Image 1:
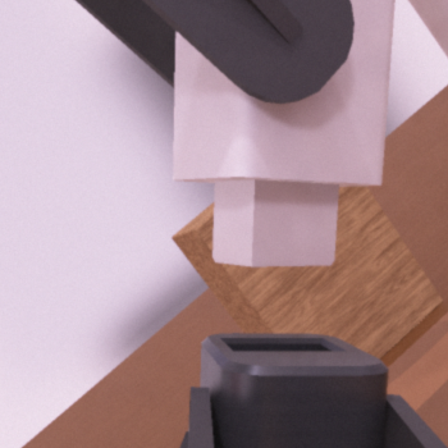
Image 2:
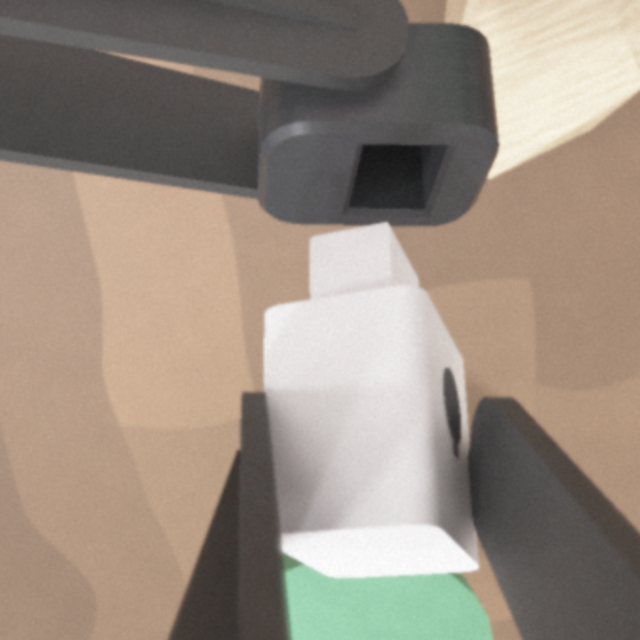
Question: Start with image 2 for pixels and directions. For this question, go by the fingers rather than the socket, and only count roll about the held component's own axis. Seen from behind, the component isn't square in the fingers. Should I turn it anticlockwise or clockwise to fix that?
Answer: clockwise

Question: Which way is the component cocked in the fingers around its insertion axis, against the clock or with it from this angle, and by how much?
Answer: Against the clock, 24°

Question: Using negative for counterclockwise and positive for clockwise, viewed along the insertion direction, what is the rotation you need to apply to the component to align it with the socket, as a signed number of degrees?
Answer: +24°

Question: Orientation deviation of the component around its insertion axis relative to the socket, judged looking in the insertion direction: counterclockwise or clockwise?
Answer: counterclockwise

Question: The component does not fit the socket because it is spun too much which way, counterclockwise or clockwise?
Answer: counterclockwise

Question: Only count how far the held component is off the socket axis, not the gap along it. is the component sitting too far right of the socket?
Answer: no

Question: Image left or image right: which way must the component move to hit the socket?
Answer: Image right

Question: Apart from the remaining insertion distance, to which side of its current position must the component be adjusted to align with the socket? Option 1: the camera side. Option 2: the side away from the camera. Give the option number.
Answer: 2
